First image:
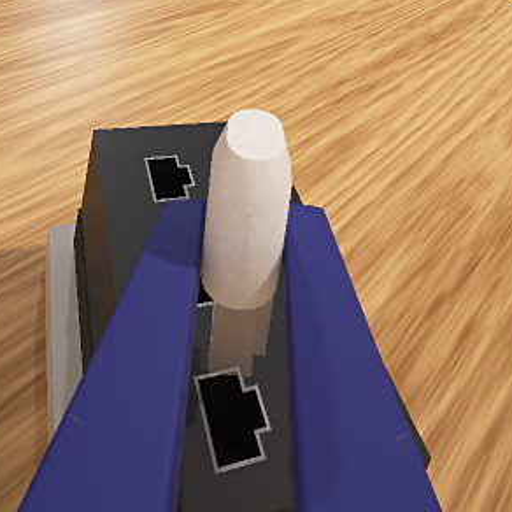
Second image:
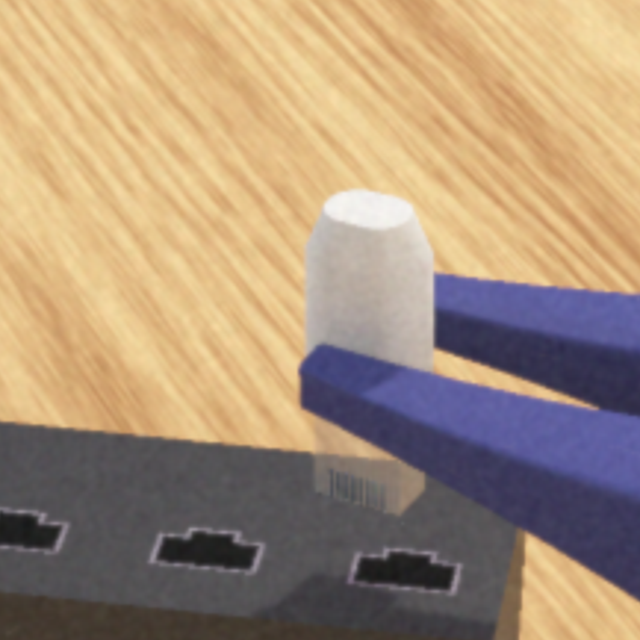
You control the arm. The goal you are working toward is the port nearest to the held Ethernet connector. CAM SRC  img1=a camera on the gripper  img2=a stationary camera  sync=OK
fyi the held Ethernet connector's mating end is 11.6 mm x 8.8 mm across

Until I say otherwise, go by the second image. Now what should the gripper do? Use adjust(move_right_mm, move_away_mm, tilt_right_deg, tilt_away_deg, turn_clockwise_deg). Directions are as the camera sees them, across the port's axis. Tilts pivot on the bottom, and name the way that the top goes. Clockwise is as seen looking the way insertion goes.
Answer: adjust(4.8, -0.2, 3, 5, -21)
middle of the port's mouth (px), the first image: (228, 416)
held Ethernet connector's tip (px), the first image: (230, 336)
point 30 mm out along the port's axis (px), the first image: (268, 272)
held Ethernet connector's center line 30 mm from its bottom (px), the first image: (249, 184)
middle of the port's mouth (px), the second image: (404, 573)
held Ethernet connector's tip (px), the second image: (370, 492)
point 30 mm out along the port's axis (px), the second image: (417, 349)
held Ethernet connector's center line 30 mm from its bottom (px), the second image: (368, 275)
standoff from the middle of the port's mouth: 10.6 mm
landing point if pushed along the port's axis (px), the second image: (365, 570)
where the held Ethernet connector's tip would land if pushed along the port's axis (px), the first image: (218, 383)

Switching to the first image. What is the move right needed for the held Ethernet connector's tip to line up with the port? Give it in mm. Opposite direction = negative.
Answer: 2.9
